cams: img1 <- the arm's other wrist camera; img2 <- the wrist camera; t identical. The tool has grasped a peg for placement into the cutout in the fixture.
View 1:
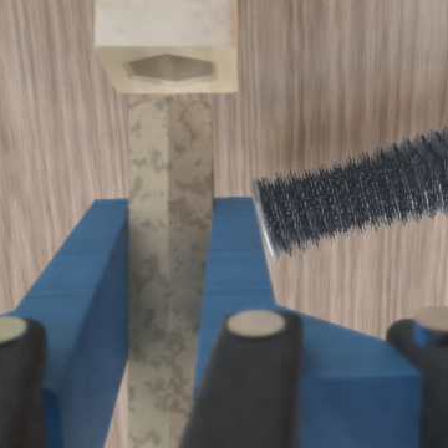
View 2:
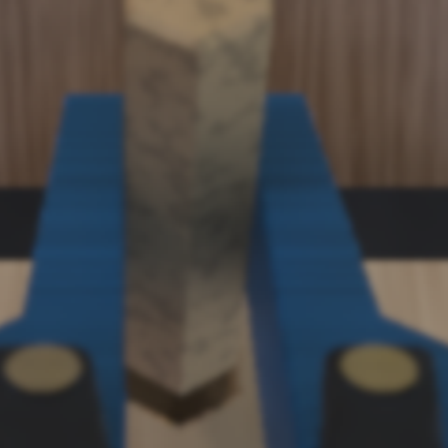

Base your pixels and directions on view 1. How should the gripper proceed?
It's lined up and straight, so push it straight in.

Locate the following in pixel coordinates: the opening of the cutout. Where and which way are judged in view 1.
[171, 71]

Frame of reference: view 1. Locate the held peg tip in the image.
[172, 107]

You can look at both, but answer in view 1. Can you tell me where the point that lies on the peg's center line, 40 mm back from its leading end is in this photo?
[174, 425]

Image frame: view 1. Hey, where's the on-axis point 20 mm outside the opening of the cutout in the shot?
[172, 224]

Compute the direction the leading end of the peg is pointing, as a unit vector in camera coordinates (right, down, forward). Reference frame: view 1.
[-0.03, -0.99, 0.14]

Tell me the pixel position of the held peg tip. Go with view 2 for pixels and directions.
[179, 338]

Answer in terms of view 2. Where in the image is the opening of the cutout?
[178, 362]

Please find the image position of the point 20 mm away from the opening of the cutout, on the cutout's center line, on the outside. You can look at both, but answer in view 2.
[184, 253]

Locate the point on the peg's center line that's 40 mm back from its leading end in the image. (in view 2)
[192, 81]

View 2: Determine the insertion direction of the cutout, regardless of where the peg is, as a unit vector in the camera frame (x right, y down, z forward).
[0.00, 0.68, 0.74]

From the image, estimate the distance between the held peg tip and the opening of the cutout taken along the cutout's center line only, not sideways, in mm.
4.8 mm

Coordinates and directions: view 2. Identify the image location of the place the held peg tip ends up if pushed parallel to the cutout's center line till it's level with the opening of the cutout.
[178, 362]

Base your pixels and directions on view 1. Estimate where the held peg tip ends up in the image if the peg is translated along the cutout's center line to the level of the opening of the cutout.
[171, 71]
